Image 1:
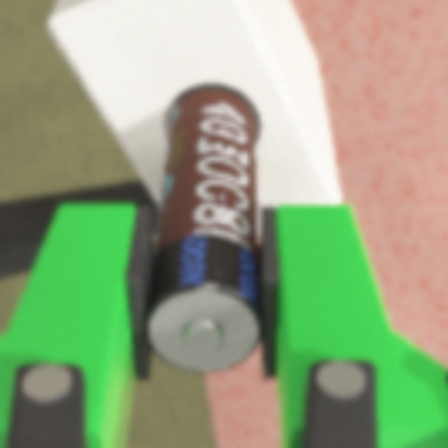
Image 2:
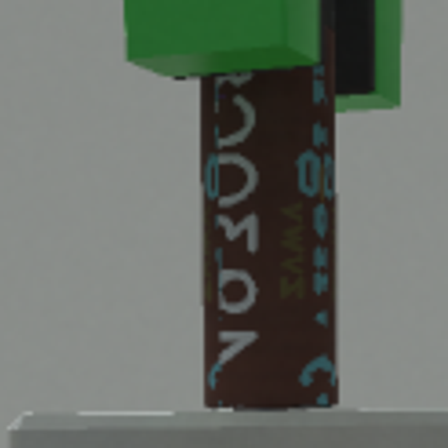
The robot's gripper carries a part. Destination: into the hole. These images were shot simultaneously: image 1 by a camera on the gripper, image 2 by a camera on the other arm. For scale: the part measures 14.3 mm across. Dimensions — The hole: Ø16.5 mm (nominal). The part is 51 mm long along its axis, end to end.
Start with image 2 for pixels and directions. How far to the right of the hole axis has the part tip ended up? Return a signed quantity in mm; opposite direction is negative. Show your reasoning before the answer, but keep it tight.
Tip at (271, 409), hole at (271, 410)
Gap along the axis ≈ 0.2 mm
Pushed straight in, it lands at (271, 410)
Its miss has a component of 0.0 px to the left
Scale that way ≈ 9.34 px/mm
Offset = 0.0 / 9.34 = 0.0 mm
Answer: 0.0

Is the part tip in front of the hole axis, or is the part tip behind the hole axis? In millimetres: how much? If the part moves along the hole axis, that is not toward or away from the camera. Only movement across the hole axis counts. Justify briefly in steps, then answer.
Image 2: tip at (271, 409), hole at (271, 410)
Image 1: tip at (212, 127), hole at (212, 126)
Let g be the gap along the axis, d the offset away from image 2's camera, and s the offset to the right in image 2
s ≈ 0.0 mm
In image 2 it looks 0.2 mm out along the axis: 1.0 g = 0.2
In image 1 it looks 0.0 mm across the axis (right is positive): 0.91 d + 0.41 s = 0.0
Solving: g = 0.2 mm, d = 0.0 mm
Answer: 0.0 mm

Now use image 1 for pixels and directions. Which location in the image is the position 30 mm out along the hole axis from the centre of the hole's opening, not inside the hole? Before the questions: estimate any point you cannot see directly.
(207, 233)

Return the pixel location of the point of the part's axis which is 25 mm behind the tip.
(208, 213)

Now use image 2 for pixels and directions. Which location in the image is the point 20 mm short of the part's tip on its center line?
(269, 220)

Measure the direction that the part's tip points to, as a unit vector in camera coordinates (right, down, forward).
[0.01, 1.00, 0.06]

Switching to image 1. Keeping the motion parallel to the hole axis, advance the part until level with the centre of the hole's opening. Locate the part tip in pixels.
(212, 126)

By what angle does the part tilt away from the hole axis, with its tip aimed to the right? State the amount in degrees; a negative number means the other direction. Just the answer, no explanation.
0
